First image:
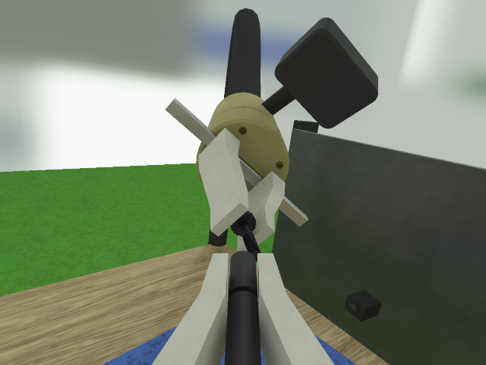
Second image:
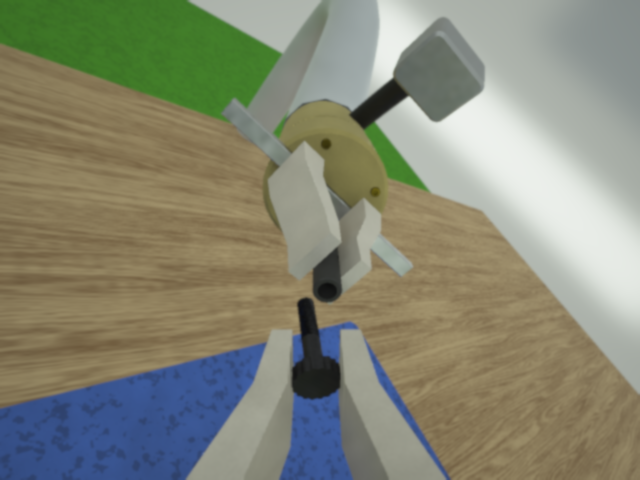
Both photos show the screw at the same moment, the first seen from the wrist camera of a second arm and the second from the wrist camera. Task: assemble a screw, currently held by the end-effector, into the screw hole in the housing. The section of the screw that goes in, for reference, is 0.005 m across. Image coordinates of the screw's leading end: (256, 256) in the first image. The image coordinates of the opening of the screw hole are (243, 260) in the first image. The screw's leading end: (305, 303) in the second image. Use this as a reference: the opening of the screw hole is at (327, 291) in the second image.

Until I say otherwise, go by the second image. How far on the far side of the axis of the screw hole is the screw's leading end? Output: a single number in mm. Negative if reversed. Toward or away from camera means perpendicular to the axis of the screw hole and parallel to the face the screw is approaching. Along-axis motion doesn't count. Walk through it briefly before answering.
The second image: tip at (305, 303), screw hole at (327, 291)
The first image: tip at (256, 256), screw hole at (243, 260)
Let g be the gap along the axis, d the offset away from the second image's camera, and s the offset to the right in the second image
s ≈ -6.5 mm
In the second image it looks 3.1 mm out along the axis: 0.55 g + 0.84 d + 0.04 s = 3.1
In the first image it looks 1.3 mm out along the axis: 0.64 g - 0.55 d + 0.53 s = 1.3
Solving: g = 6.9 mm, d = -0.5 mm
Answer: -0.5
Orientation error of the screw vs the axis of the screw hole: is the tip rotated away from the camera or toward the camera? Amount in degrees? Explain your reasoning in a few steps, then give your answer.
If it were straight, the screw would be seen about 35° from end-on
It's seen about 44° from end-on
Its rear end leans 44 - 35 = 9° away from the camera, so its tip points toward the camera
Answer: 9° toward
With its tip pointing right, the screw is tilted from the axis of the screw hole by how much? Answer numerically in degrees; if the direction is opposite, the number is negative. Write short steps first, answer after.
Tip at (305, 303)
20 mm back along its center line: (313, 359)
If it were straight, that would be at (303, 350)
The difference has a component of 10.3 px right
At about 4.1 px/mm, that's 10.3 / 4.1 = 2.5 mm
Its rear end leans asin(2.5 / 20) = 7° that way, so its tip points left
Answer: -7
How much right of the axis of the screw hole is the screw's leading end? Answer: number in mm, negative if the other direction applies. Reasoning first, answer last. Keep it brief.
Tip at (305, 303), screw hole at (327, 291)
Gap along the axis ≈ 7.0 mm
Pushed straight in, it lands at (305, 289)
Its miss has a component of 21.4 px left
Scale that way ≈ 3.3 px/mm
Offset = 21.4 / 3.3 = 6.5 mm
Answer: -6.5
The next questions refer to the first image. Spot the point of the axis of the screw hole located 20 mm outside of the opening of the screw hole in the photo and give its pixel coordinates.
(243, 228)
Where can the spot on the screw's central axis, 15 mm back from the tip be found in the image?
(247, 235)
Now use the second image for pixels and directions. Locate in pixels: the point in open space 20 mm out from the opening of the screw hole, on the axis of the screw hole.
(329, 333)
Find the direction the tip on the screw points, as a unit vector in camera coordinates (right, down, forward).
[-0.13, -0.57, 0.81]
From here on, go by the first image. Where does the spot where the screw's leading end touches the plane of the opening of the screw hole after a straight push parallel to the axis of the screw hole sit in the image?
(256, 269)
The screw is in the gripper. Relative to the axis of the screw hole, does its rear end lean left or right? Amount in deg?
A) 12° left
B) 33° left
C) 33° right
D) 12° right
A
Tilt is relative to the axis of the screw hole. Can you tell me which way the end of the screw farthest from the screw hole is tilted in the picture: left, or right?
Left
